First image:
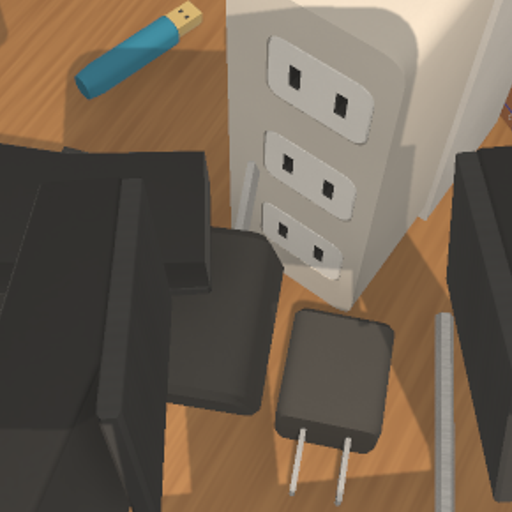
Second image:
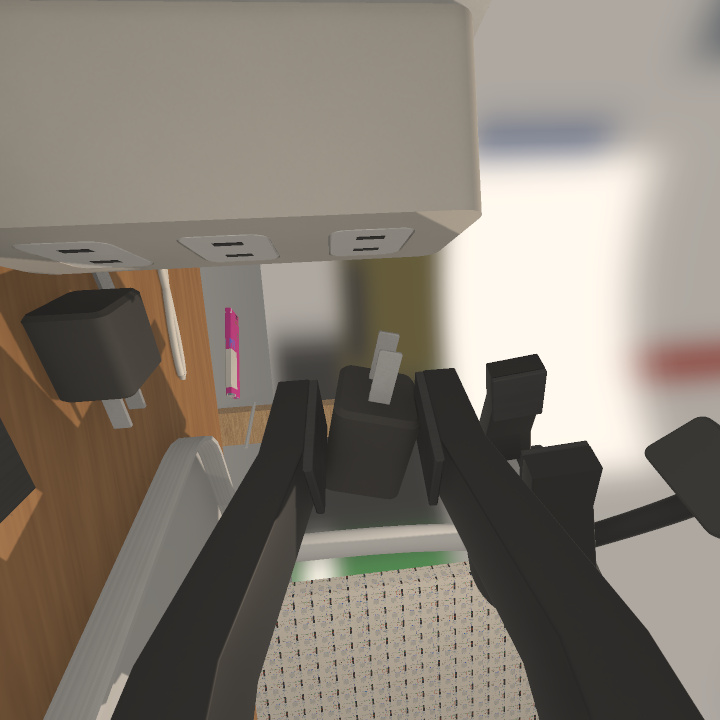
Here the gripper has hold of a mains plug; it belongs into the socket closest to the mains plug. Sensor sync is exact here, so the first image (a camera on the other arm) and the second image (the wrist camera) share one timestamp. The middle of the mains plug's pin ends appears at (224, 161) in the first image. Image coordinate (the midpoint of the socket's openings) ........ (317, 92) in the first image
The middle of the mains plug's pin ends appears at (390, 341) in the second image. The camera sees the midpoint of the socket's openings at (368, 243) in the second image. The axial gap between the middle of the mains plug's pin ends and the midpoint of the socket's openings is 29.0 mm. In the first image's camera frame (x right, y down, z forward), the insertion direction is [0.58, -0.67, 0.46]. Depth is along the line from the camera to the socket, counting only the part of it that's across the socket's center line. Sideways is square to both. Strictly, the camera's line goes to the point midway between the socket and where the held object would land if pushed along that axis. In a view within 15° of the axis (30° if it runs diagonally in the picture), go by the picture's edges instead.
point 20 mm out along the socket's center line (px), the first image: (265, 152)
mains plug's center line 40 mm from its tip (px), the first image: (186, 353)
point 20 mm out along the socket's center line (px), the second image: (372, 312)
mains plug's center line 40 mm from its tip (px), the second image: (364, 445)
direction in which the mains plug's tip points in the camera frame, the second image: [0.18, -0.87, -0.47]
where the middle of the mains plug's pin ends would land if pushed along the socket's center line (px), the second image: (384, 239)
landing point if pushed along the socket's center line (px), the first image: (304, 72)
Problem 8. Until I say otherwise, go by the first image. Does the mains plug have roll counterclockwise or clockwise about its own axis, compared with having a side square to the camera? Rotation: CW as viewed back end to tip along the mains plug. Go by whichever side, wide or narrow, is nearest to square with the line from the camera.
counterclockwise
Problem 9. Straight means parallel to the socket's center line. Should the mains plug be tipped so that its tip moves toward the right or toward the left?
Its tip should move toward the right.
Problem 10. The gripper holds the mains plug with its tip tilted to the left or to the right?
The tip is tilted to the left.
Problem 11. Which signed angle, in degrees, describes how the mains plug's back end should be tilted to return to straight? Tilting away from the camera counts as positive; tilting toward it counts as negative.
-3°
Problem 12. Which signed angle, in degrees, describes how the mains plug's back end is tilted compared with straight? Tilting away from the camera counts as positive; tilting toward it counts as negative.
+3°
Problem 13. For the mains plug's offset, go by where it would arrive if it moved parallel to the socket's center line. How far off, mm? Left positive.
5.1 mm
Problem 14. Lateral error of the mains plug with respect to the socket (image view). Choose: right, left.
Left
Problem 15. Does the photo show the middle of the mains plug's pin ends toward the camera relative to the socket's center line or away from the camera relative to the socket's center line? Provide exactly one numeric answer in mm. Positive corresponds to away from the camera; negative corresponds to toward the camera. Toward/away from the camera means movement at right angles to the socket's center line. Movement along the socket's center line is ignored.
-2.5
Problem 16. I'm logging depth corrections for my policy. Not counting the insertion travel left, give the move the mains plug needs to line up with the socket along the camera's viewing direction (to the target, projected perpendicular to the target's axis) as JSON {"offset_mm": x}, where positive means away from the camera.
{"offset_mm": 2.5}
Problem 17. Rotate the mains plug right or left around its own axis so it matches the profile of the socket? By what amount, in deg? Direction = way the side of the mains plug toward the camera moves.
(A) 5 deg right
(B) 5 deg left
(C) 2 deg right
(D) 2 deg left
A
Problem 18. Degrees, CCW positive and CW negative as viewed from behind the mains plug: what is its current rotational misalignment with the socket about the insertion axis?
5°
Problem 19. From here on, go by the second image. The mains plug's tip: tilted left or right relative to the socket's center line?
right
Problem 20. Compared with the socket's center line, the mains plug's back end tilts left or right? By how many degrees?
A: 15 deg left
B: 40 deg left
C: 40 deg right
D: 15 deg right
A
